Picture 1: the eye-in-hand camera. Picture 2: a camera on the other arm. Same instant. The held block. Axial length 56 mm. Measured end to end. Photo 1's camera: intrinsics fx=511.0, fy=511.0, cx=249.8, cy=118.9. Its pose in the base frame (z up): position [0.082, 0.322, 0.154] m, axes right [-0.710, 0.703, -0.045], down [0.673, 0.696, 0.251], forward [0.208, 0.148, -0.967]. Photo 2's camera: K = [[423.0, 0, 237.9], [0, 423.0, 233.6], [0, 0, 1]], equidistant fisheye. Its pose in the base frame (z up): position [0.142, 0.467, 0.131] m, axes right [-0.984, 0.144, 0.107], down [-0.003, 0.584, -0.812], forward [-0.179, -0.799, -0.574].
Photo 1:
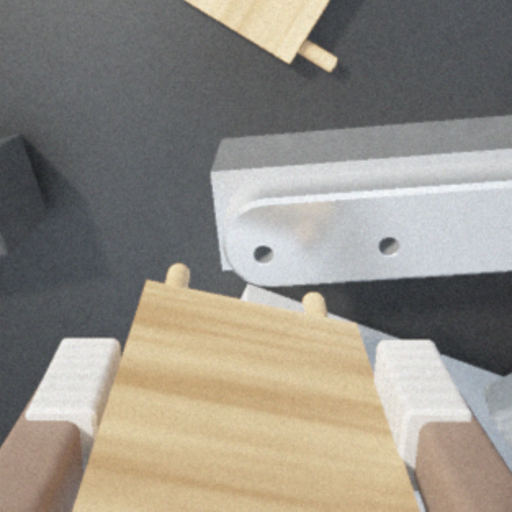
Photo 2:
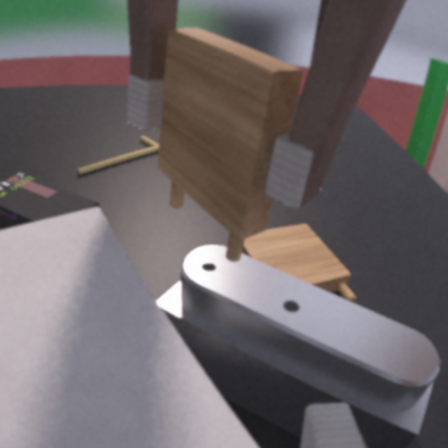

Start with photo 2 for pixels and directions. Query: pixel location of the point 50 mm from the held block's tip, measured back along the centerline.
x=225, y=68
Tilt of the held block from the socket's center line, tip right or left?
left
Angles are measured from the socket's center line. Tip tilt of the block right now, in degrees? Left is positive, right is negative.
+3°
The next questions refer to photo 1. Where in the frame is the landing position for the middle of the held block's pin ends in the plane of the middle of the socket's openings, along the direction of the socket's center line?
x=249, y=255
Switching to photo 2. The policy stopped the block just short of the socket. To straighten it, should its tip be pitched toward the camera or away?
Its tip should be pitched toward the camera.
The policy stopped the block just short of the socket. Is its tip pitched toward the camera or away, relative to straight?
Its tip is pitched away from the camera.
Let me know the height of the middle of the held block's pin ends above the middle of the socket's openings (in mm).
12.8 mm
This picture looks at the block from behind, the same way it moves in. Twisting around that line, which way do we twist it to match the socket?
Counterclockwise.
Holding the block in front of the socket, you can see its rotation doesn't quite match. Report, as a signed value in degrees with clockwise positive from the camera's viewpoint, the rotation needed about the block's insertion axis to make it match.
-20 degrees
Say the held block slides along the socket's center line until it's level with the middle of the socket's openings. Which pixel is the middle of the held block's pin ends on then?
x=200, y=262
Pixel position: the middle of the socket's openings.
x=248, y=286
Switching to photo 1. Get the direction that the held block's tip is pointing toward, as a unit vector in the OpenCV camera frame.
[-0.02, -0.25, 0.97]
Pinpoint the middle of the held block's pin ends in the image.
x=246, y=286
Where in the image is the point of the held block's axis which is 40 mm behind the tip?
x=249, y=451
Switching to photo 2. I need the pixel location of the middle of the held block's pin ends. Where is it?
x=202, y=230
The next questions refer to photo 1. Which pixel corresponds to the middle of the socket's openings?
x=325, y=251
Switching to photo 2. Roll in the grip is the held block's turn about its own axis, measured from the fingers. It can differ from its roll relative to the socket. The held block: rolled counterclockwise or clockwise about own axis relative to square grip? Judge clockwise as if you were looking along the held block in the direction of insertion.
clockwise
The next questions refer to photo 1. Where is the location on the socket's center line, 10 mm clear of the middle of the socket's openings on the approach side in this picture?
x=330, y=274
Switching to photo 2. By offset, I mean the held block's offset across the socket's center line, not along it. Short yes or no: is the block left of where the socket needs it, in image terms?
Yes
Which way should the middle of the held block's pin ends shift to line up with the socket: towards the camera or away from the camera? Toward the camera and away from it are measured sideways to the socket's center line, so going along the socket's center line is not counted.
towards
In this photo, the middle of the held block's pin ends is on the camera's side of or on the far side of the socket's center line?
far side
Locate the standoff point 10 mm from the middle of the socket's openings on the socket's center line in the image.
x=252, y=260
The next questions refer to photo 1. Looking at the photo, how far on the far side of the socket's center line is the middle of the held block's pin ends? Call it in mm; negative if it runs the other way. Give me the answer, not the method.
+0.6
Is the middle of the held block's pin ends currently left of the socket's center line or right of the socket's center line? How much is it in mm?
left, 18.0 mm
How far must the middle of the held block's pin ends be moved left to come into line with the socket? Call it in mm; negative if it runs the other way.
-18.0
